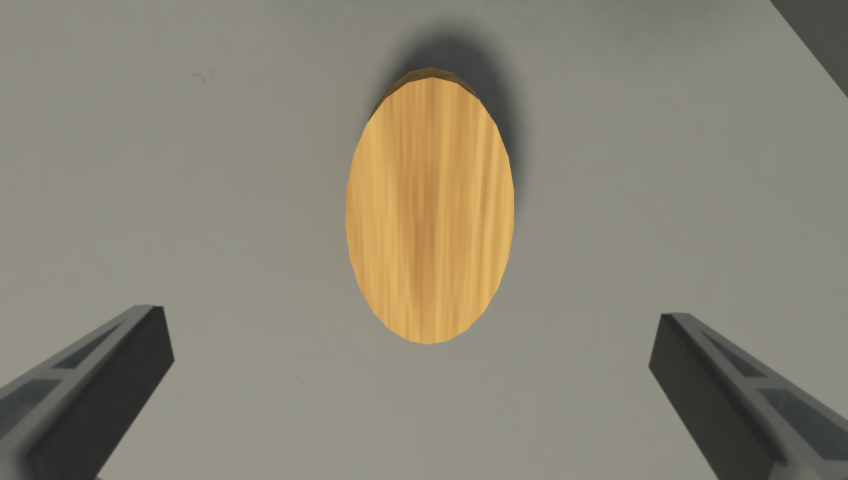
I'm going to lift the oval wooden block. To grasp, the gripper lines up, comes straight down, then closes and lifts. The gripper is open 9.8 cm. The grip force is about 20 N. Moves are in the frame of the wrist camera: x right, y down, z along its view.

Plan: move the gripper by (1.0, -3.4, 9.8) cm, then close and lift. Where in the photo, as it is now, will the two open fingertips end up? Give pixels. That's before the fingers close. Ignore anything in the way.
(318, 200) and (571, 205)

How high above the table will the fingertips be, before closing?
1.7 cm

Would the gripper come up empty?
No.

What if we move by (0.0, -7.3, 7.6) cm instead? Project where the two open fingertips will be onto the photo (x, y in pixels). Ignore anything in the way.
(276, 81) and (558, 87)

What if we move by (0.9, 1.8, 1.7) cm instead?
(245, 397) and (660, 402)
